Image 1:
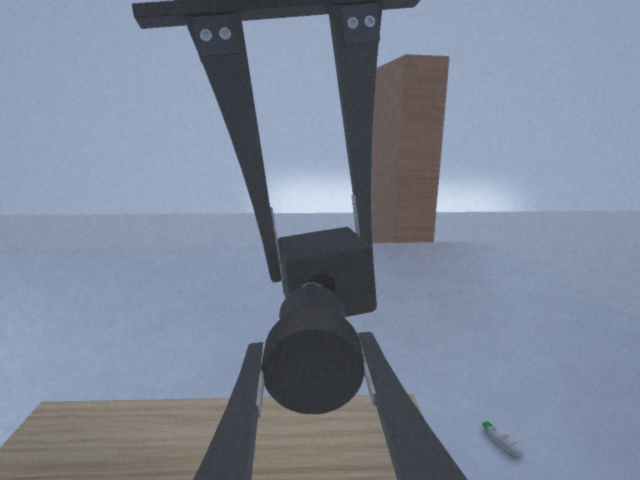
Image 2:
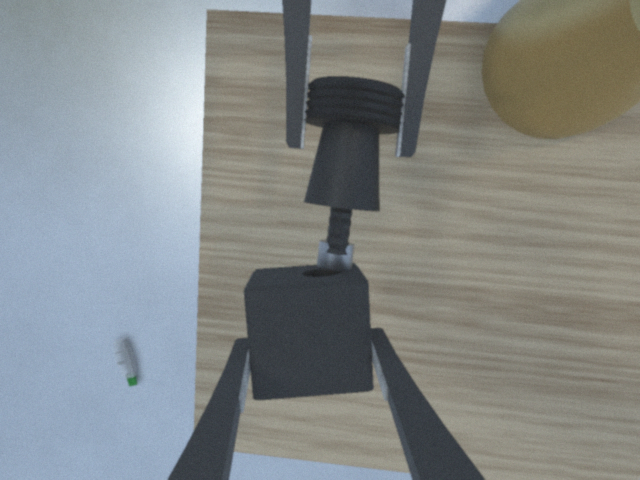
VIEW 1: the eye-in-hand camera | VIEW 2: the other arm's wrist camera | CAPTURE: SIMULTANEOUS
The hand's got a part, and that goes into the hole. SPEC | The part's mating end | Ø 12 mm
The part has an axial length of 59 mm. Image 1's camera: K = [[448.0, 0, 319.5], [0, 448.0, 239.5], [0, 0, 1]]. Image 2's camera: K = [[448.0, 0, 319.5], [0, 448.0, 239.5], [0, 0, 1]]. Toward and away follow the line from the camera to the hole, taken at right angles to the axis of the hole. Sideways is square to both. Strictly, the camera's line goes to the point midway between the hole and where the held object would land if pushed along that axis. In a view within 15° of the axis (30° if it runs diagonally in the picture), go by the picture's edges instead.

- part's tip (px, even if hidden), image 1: (312, 294)
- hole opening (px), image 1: (320, 288)
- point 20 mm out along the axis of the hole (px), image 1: (331, 307)
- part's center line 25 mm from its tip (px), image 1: (312, 321)
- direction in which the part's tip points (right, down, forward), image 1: [-0.02, -0.28, 0.96]
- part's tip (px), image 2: (334, 267)
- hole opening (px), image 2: (321, 272)
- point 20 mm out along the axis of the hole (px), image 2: (318, 212)
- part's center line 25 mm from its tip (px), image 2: (343, 193)
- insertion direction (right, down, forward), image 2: [0.06, 0.99, 0.13]
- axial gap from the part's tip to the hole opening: 1.1 mm
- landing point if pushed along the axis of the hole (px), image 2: (334, 270)
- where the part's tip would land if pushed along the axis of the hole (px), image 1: (311, 293)

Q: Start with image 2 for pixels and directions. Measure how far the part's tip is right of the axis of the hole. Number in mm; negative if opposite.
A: 4.2

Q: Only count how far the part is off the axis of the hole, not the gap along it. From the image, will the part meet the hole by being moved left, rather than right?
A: Yes

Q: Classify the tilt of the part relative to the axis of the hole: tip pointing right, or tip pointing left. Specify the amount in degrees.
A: 10° left

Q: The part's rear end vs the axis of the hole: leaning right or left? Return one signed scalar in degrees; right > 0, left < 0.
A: 10

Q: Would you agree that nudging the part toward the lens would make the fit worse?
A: No

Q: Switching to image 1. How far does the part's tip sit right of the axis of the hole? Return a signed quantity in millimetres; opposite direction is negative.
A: -4.5

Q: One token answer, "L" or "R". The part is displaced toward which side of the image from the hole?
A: L
